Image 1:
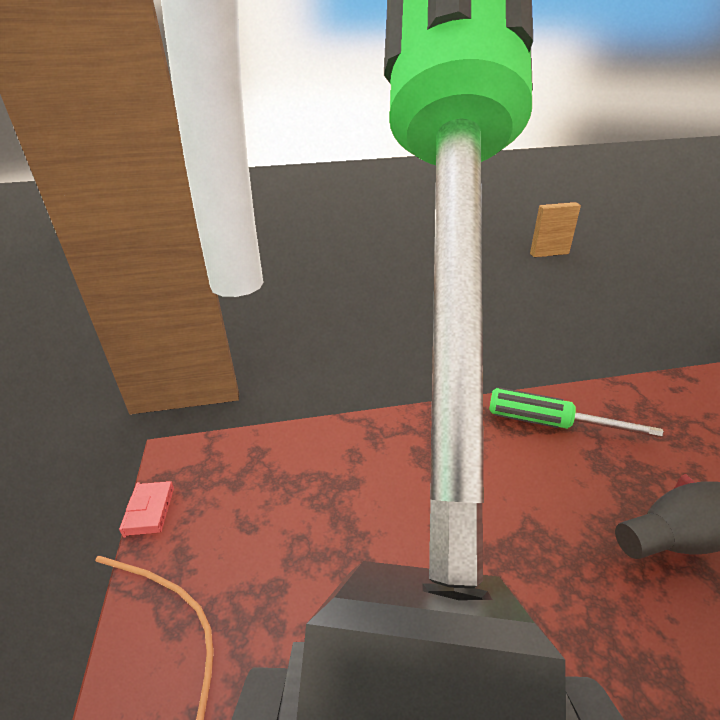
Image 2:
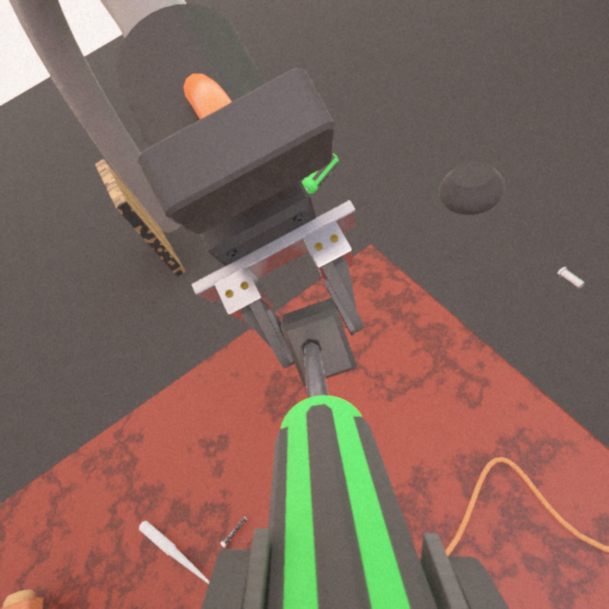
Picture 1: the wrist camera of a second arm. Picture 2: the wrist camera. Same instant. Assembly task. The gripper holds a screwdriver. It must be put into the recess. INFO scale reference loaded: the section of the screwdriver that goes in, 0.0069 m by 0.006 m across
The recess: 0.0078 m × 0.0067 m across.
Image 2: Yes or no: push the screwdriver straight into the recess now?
No. Turn the screwdriver 19 degrees counterclockwise, as seen from its back end. Then push it straight in.
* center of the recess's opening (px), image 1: (455, 591)
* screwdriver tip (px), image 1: (456, 583)
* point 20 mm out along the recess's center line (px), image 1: (461, 430)
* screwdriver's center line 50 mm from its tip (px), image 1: (458, 226)
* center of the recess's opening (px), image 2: (311, 348)
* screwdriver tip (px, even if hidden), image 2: (311, 349)
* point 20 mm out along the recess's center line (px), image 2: (312, 365)
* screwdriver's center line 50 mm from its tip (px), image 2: (318, 402)
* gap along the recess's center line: 0.8 mm
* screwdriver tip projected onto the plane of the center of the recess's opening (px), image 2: (311, 348)
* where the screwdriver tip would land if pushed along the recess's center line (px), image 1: (455, 590)
